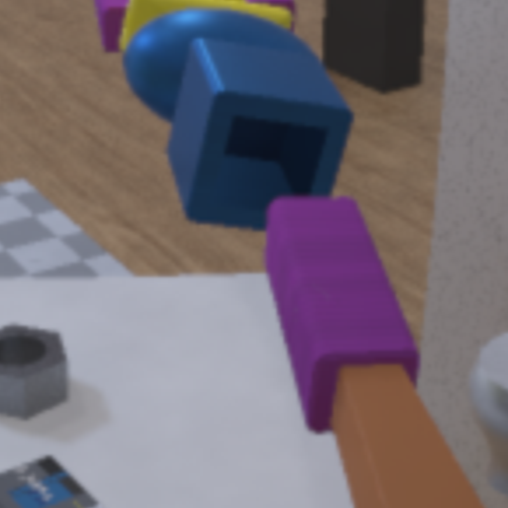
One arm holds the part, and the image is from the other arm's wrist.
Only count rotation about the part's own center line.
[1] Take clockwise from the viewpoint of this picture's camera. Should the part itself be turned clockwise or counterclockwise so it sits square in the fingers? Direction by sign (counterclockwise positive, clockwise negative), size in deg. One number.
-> +12
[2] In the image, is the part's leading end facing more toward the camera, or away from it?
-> Toward
